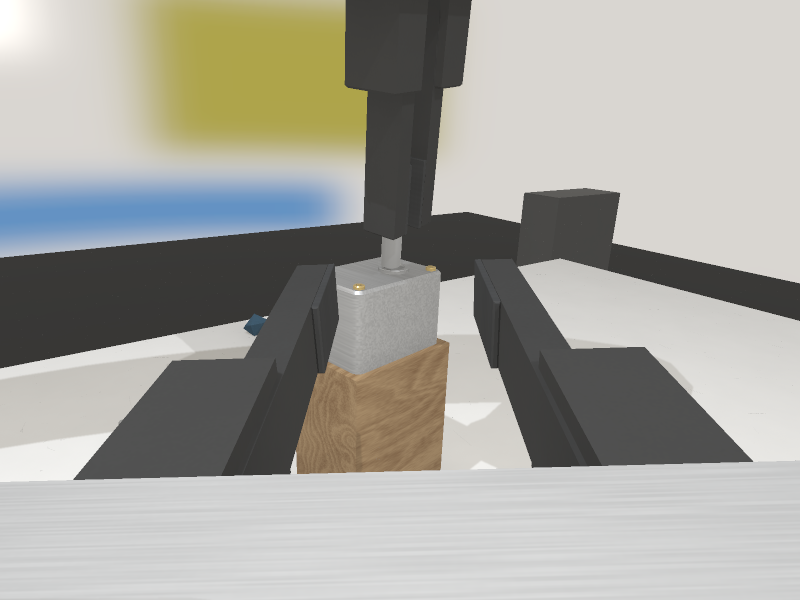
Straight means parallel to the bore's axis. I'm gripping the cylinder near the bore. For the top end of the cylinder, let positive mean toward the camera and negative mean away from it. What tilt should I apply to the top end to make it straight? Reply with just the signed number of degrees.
-10.6
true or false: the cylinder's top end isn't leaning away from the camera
true
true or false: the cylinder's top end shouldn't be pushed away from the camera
false
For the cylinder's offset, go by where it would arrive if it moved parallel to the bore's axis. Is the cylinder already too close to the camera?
Yes
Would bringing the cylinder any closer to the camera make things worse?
Yes
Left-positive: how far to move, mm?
-2 mm
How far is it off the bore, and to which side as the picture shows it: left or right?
2 mm to the left
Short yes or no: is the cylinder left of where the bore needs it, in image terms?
Yes
